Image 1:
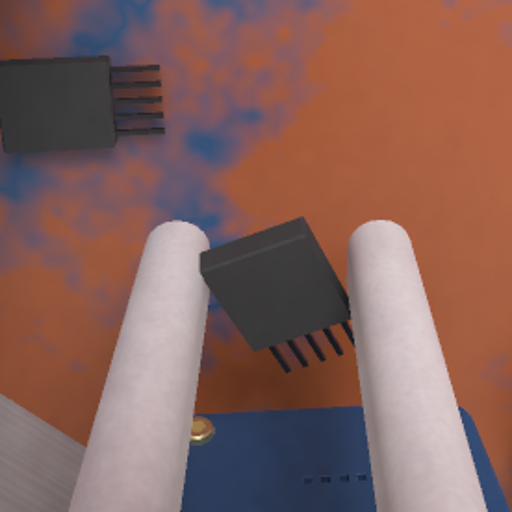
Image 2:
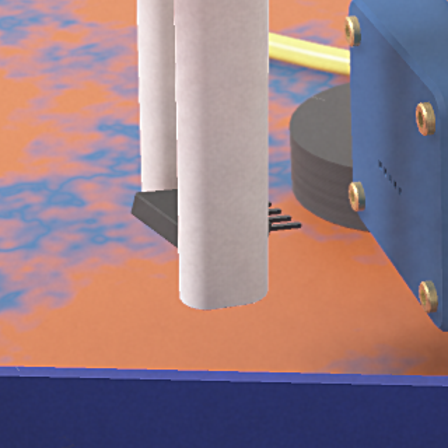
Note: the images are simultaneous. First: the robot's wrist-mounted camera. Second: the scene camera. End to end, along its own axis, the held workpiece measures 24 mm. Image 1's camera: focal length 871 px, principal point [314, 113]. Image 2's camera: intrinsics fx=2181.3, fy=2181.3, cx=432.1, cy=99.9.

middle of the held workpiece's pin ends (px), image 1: [323, 358]
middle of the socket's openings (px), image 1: [343, 477]
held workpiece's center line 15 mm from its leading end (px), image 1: [280, 290]
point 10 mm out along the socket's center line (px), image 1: [345, 419]
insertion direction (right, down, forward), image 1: [-0.01, 0.94, 0.33]
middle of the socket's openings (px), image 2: [389, 178]
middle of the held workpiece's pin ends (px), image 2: [279, 211]
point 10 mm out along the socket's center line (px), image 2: [330, 187]
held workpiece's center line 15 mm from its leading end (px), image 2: [205, 218]
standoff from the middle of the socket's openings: 19 mm
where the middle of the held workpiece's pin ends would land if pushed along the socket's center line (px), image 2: [395, 192]
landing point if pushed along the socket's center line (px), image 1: [321, 473]
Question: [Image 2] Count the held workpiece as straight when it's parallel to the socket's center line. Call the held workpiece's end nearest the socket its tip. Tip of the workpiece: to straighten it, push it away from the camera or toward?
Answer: Toward
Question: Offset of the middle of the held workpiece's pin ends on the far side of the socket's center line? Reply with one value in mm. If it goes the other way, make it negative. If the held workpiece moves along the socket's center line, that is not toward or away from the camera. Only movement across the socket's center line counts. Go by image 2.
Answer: -2
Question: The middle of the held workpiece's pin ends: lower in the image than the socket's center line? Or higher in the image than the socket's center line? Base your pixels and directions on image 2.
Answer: lower
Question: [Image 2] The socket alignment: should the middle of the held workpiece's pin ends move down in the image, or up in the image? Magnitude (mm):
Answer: 2 mm up
